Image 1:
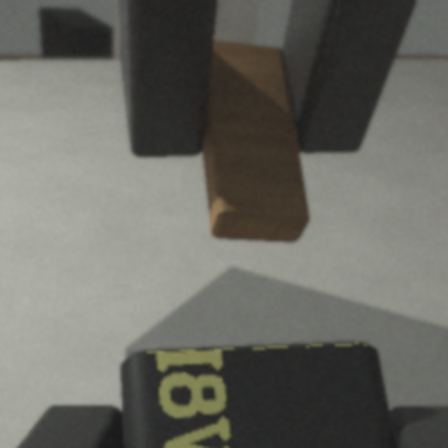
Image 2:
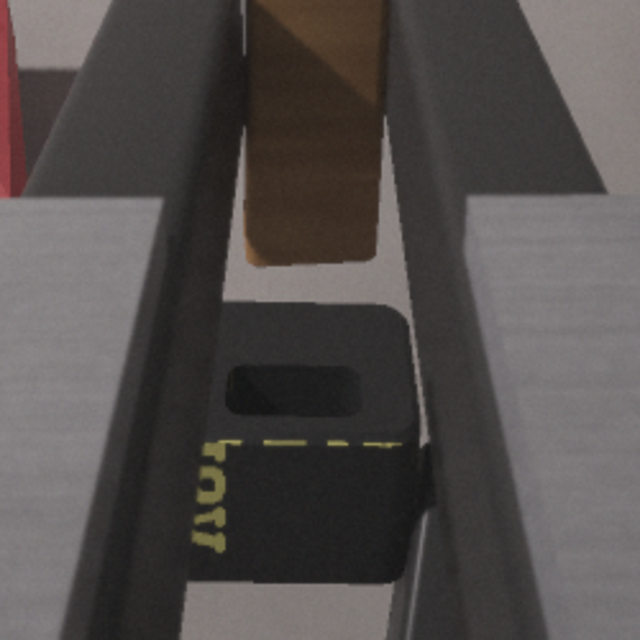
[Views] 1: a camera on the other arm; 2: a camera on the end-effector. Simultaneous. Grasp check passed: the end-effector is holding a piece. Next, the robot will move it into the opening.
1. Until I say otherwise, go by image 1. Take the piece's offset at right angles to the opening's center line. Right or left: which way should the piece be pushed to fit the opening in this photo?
It should be pushed to the left.
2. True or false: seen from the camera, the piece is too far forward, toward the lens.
True
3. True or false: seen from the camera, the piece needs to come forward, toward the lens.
False
